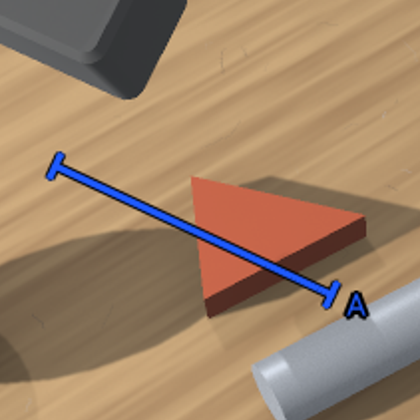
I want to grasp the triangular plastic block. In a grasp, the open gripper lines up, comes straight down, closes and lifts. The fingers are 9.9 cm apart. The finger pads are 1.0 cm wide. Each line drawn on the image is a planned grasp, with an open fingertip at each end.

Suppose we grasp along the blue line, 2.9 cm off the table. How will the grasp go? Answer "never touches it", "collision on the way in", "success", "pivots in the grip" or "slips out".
never touches it
